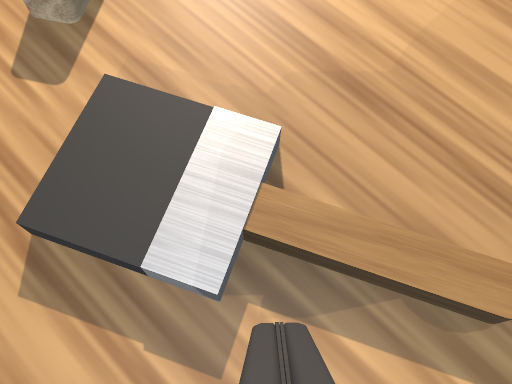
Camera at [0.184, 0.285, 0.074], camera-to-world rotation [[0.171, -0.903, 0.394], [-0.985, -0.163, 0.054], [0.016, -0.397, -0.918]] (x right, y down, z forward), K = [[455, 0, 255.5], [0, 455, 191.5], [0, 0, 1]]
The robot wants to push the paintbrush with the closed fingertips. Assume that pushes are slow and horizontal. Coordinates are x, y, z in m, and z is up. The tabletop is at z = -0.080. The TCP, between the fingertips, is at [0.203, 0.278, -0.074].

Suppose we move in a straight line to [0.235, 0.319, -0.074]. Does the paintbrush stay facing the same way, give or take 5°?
No
